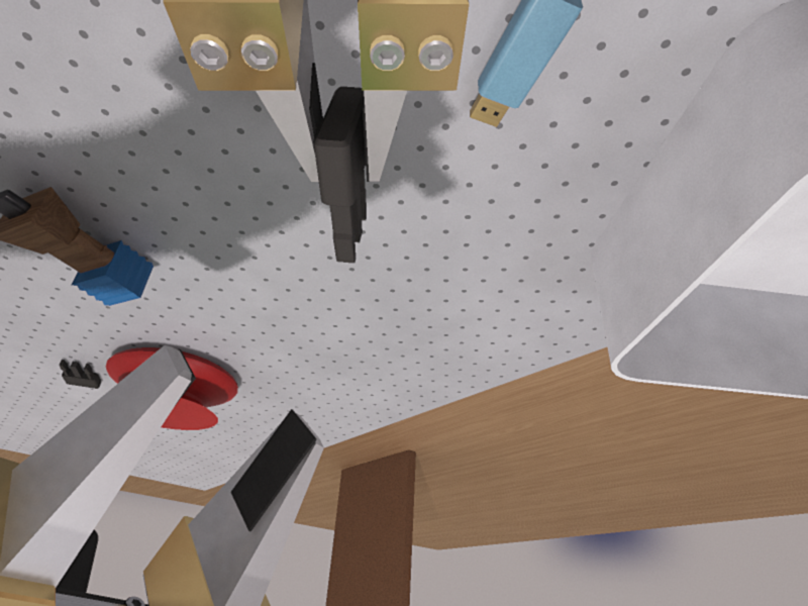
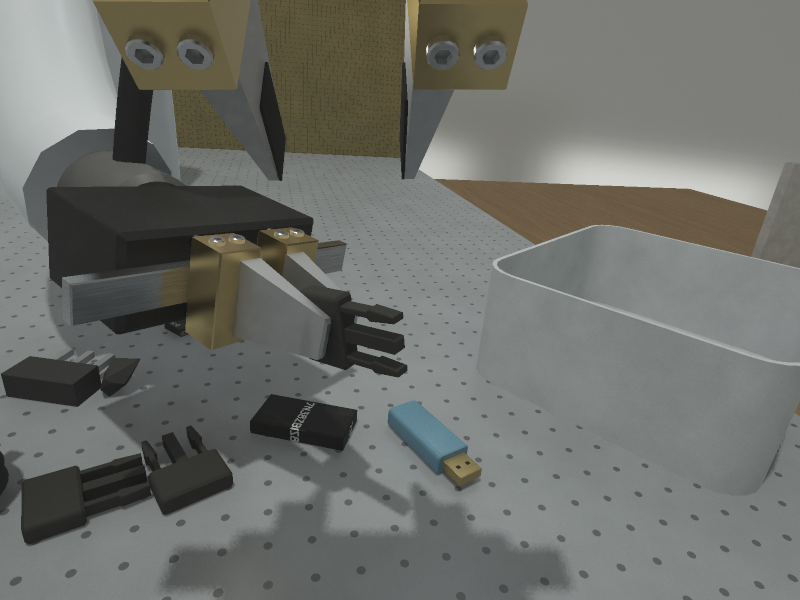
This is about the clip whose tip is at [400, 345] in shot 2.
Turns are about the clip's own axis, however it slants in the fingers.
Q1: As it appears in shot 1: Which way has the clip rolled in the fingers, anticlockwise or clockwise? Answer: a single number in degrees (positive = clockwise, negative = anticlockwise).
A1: 9

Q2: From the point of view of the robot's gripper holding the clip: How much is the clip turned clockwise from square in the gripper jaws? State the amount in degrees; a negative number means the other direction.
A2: 9
